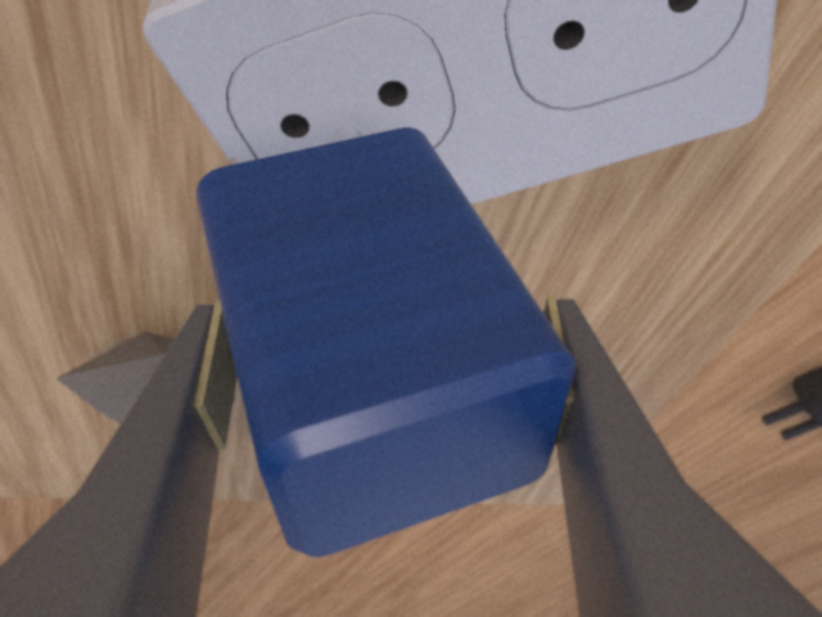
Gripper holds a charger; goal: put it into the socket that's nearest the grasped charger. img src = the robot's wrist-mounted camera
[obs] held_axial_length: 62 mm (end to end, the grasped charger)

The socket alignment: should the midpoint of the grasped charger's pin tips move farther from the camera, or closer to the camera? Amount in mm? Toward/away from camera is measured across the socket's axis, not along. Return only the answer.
1 mm farther
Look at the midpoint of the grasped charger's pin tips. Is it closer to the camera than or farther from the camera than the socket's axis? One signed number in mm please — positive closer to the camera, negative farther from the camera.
1
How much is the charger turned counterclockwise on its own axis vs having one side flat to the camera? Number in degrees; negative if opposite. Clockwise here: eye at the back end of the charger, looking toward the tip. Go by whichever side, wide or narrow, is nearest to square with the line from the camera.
-11
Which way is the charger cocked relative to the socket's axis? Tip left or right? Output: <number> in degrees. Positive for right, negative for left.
-15
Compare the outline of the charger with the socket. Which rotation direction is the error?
Clockwise
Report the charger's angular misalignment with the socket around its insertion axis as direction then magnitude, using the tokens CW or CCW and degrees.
CW 18
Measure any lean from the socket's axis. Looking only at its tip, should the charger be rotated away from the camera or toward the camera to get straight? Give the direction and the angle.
Toward the camera, 6°
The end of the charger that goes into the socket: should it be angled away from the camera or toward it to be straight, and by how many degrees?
Toward the camera, 6°
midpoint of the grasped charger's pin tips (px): [296, 152]
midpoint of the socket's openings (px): [343, 110]
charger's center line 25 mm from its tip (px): [337, 249]
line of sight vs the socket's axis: 35°
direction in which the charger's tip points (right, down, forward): [-0.34, -0.69, 0.64]
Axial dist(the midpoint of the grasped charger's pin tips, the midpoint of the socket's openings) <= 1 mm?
no
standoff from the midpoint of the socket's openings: 14 mm
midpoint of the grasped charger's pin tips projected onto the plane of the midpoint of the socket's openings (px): [298, 101]
